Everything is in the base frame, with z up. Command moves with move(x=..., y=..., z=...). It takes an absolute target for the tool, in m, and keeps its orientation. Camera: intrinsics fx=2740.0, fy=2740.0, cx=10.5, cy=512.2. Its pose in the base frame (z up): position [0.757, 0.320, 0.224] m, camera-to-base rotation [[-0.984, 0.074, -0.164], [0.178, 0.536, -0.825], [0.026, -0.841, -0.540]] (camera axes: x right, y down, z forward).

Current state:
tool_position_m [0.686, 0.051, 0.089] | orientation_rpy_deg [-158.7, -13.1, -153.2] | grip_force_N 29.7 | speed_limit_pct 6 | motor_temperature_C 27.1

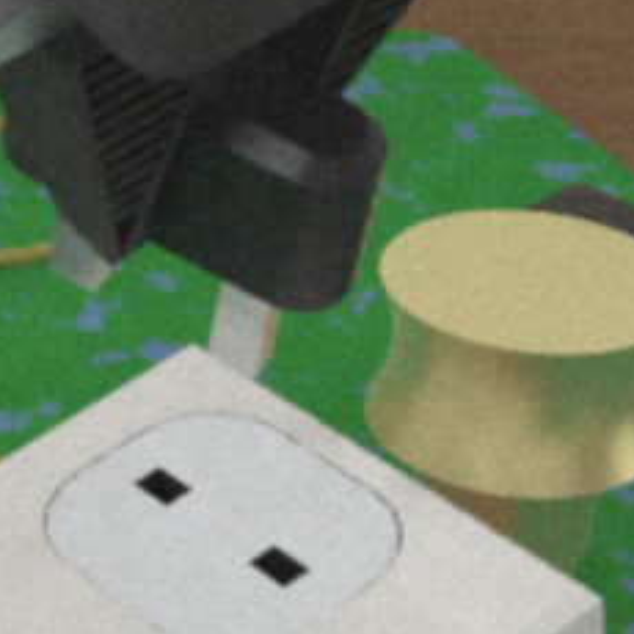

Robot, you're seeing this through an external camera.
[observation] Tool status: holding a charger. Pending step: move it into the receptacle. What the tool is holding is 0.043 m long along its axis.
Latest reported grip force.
29.7 N
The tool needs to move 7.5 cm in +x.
move(x=0.761, y=0.051, z=0.089)
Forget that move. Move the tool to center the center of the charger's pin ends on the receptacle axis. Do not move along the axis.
move(x=0.683, y=0.058, z=0.089)
